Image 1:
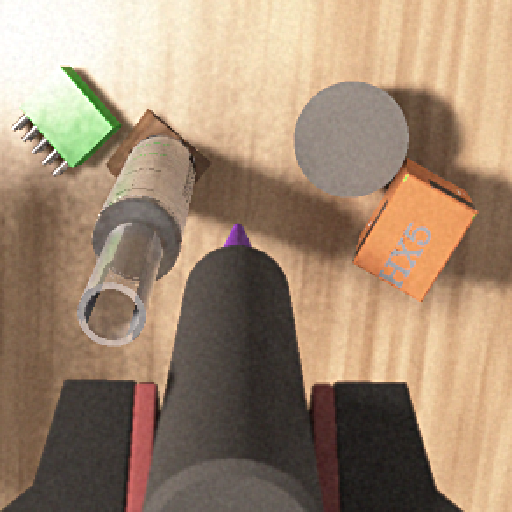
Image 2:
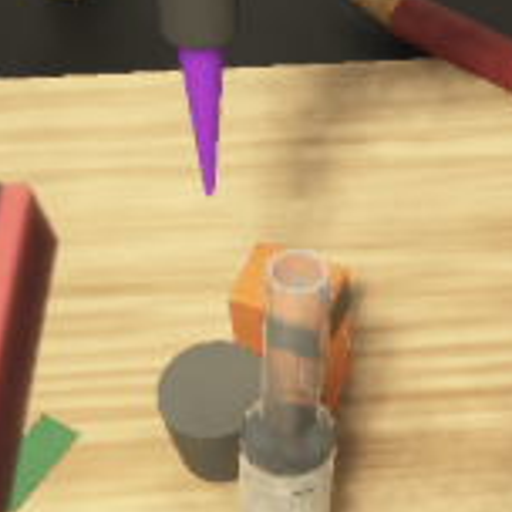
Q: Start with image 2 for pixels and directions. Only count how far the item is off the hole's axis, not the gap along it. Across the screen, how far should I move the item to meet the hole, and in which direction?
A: 20.2 mm to the right
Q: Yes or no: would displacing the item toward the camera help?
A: Yes
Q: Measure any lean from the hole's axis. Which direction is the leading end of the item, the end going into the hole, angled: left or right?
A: right
